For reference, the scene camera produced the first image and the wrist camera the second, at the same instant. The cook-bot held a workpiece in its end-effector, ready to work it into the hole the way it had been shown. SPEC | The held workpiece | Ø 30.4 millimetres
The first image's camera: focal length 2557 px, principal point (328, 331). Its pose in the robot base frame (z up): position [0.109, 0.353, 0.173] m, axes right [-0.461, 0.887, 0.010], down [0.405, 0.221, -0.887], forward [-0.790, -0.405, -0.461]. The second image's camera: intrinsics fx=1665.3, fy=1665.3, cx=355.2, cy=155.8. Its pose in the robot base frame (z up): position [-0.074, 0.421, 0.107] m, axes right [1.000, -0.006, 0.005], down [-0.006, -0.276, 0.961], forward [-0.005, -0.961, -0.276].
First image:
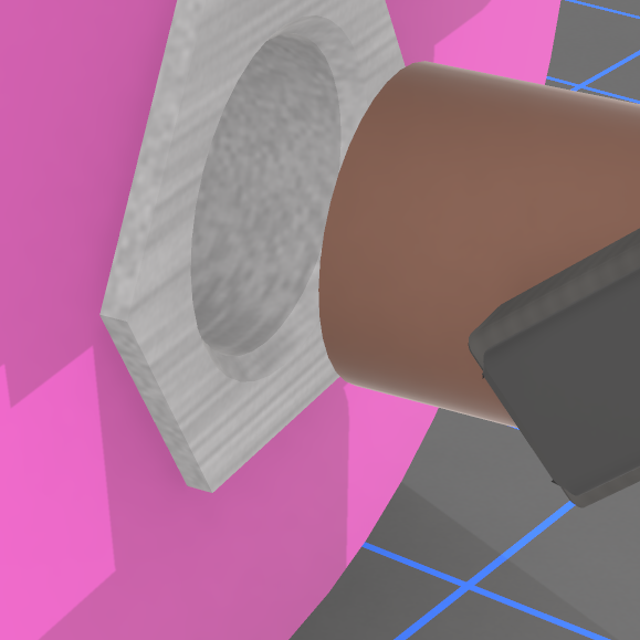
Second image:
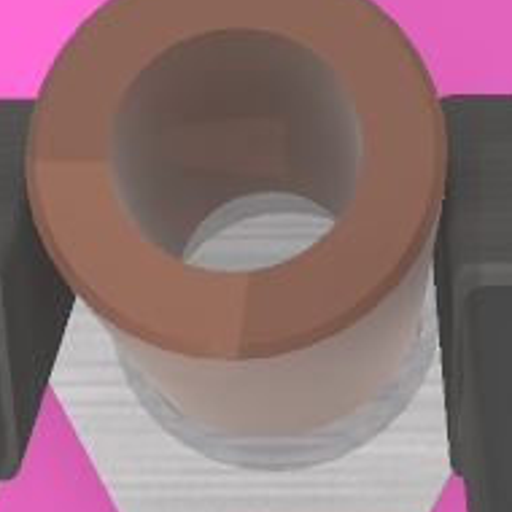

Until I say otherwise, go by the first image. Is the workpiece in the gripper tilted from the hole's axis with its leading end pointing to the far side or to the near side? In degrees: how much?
0°

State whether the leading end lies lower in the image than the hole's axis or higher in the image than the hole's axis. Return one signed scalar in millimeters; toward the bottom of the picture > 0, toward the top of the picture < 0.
-0.1

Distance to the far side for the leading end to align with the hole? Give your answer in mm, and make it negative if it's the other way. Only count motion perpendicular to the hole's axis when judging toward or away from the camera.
0.0

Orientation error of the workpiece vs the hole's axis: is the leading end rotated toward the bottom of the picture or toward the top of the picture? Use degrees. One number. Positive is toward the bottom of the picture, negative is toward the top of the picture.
0
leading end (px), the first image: (395, 224)
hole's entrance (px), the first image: (284, 200)
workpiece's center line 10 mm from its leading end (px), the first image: (495, 247)
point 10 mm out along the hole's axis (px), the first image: (380, 222)
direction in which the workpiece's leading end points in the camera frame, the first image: [-0.89, -0.22, 0.41]
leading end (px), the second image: (270, 281)
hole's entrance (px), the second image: (276, 302)
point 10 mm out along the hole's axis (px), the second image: (271, 283)
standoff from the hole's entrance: 11.6 mm
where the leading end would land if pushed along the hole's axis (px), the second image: (276, 303)
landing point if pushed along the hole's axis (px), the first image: (284, 199)
